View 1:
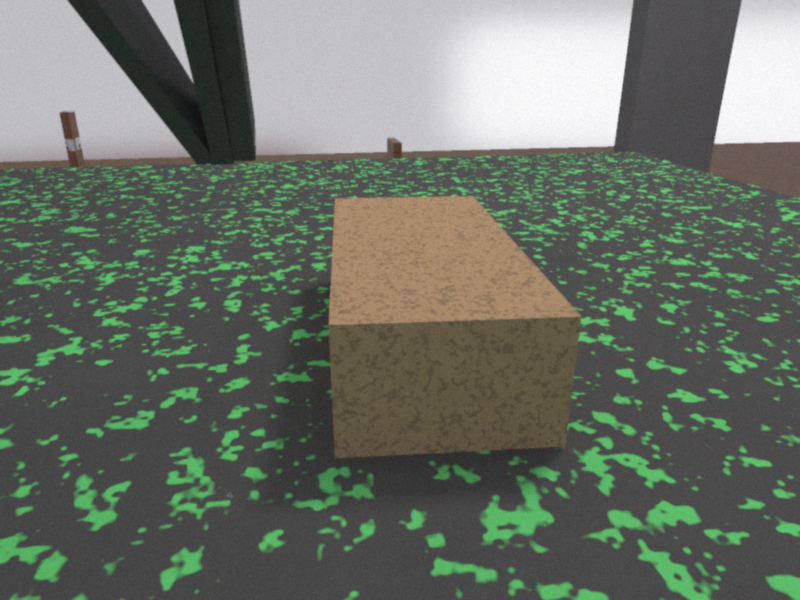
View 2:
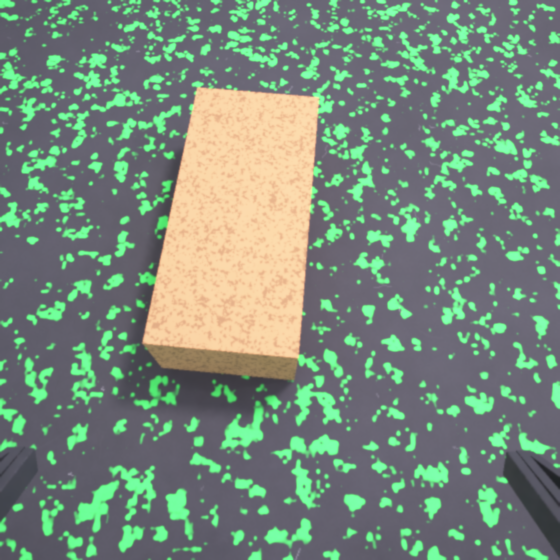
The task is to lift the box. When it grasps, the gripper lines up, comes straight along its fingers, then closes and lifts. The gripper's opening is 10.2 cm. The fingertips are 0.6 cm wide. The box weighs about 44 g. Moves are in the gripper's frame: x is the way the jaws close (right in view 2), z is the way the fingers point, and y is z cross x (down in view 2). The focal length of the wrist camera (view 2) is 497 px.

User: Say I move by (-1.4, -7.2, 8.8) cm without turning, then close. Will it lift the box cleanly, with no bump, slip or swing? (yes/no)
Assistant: no

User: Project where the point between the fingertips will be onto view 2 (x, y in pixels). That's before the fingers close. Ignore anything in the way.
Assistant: (235, 125)

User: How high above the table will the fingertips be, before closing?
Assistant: 5.0 cm
